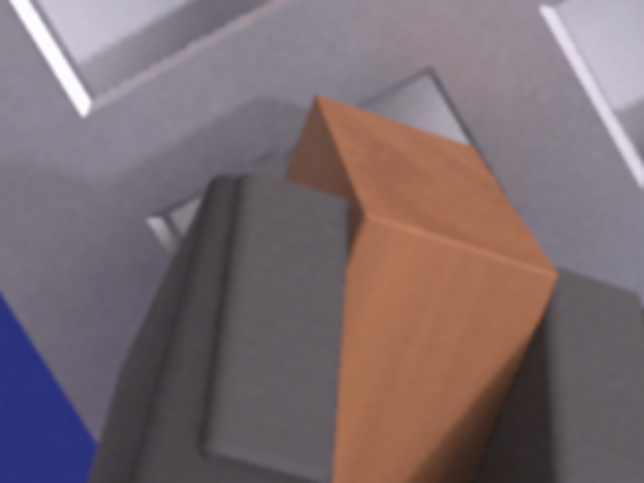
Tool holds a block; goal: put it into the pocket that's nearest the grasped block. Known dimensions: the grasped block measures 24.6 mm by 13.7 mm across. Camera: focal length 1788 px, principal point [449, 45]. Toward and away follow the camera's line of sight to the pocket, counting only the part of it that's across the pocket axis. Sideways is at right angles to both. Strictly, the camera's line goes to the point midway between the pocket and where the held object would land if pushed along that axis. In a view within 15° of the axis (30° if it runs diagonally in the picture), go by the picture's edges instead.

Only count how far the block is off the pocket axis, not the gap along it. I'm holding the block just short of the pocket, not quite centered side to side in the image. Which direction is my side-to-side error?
Rightward.
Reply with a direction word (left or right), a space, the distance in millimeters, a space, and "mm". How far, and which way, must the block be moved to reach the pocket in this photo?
left 1 mm
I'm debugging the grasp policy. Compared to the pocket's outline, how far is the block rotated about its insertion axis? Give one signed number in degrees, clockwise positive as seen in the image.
-39°
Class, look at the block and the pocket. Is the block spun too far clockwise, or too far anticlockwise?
anticlockwise
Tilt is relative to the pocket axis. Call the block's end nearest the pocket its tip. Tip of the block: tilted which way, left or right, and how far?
14° to the left
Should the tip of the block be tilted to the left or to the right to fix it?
The tip should be tilted to the right.
